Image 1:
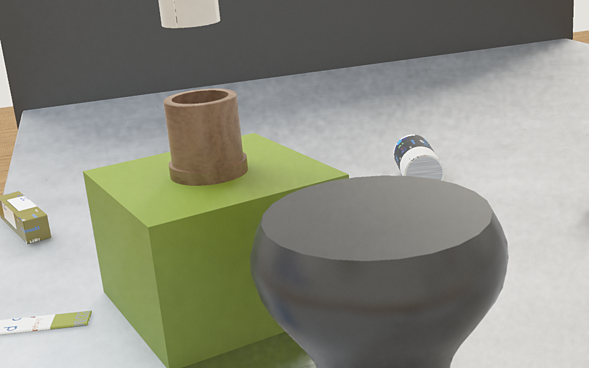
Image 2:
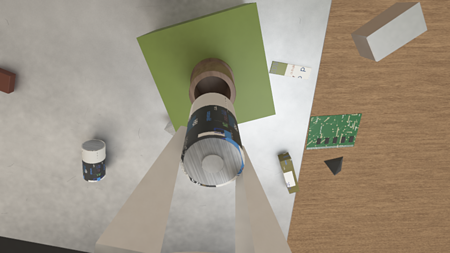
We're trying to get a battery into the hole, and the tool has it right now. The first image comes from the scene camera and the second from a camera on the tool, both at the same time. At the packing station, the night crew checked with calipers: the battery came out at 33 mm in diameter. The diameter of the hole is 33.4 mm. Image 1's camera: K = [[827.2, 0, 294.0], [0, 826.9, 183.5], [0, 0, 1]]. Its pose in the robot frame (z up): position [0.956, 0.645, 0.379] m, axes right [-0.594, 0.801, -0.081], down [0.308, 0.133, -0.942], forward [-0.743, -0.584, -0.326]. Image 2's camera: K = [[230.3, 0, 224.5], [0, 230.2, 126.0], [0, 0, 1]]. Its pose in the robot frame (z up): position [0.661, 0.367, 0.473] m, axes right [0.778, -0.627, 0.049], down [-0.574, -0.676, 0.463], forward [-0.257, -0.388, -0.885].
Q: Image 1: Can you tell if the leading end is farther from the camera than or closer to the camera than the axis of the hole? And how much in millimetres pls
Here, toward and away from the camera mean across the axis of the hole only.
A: 0 mm
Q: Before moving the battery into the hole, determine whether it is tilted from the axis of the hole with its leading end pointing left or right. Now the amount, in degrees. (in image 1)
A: 0°
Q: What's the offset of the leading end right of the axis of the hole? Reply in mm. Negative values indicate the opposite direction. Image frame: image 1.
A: 0
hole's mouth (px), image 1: (200, 96)
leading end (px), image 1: (191, 23)
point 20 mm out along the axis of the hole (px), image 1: (196, 62)
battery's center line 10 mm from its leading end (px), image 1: (189, 5)
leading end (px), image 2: (212, 113)
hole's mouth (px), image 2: (212, 94)
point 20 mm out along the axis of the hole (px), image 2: (212, 102)
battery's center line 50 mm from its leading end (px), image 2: (212, 151)
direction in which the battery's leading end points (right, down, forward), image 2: [-0.05, -0.46, 0.89]
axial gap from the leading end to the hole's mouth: 43 mm
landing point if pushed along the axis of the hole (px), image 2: (212, 94)
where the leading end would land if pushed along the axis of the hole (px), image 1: (200, 96)
